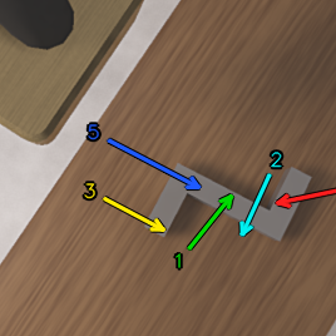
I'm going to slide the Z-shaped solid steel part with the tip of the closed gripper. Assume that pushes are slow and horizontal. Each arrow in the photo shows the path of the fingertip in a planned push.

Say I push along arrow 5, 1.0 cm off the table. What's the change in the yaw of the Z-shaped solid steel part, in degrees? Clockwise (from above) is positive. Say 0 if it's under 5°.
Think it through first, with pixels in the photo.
The push goes from (109, 140) to (198, 187).
In the photo, it goes mostly right.
The center of mass is at (226, 202).
The push's line passes through the center of mass.
Pushing right, through the center of mass, slides it with almost no turn.
Answer: 0
